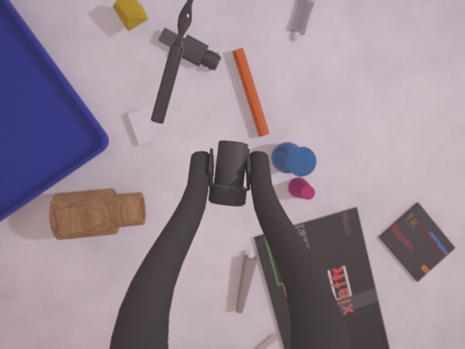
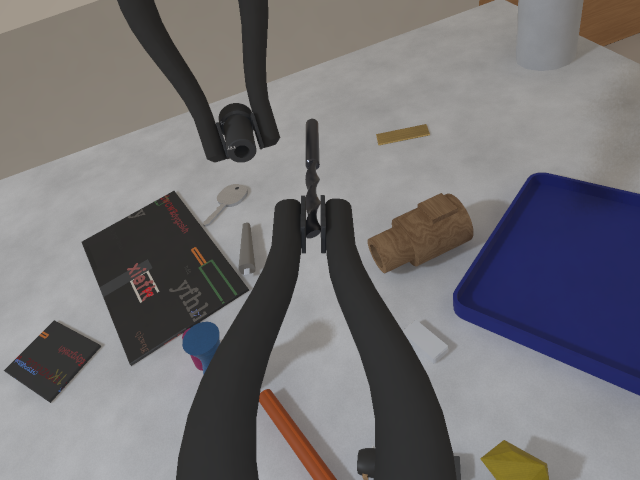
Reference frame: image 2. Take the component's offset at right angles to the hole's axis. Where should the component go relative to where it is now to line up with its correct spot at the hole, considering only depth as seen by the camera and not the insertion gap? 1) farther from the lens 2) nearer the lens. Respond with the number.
1
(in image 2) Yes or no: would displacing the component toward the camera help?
No
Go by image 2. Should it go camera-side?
No.
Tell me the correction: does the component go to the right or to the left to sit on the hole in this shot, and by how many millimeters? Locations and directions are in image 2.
To the left, 28.8 millimeters
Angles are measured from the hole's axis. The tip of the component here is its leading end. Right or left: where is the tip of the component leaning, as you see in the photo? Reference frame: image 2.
right
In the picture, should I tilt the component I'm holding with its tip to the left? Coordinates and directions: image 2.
Yes
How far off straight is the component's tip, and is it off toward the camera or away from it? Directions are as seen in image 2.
8°, away from the camera
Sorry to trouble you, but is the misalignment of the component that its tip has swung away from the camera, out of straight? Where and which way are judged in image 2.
Yes
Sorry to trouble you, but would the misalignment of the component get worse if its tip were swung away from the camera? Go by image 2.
Yes
